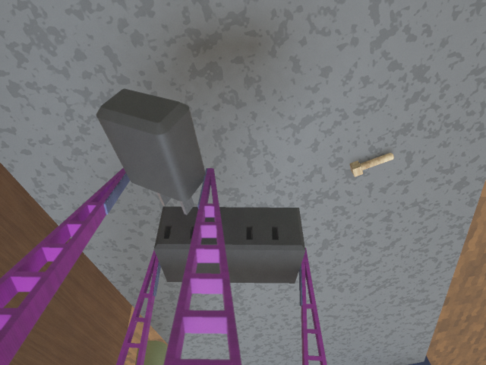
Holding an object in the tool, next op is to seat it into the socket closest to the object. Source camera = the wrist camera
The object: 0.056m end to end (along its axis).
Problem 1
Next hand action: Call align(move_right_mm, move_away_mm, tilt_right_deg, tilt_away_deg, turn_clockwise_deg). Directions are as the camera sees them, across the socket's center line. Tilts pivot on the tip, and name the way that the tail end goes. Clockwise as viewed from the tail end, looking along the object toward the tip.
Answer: align(-2.3, -4.8, 5, -2, -27)

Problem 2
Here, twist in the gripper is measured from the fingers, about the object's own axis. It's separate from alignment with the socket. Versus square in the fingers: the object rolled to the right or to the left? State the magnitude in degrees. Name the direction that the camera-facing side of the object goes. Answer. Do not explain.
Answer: Left, 27.1°

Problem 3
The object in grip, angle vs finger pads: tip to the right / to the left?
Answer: Right
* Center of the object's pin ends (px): [178, 205]
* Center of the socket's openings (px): [180, 232]
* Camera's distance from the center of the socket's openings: 15.9 cm
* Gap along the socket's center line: 1.48 cm
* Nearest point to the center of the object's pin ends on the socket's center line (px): [175, 214]
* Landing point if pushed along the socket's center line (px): [182, 223]
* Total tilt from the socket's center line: 5.3°
